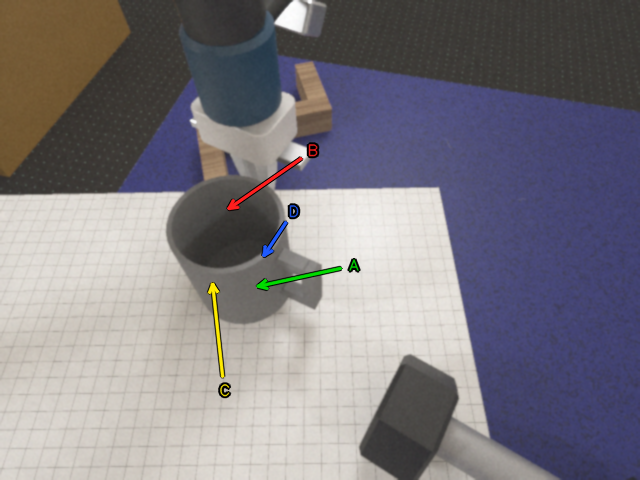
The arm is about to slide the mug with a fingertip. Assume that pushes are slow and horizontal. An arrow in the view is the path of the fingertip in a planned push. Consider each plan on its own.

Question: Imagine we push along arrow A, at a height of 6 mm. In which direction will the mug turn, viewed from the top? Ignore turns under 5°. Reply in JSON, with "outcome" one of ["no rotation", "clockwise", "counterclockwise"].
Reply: {"outcome": "clockwise"}

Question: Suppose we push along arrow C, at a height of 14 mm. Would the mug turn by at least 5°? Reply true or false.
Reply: true
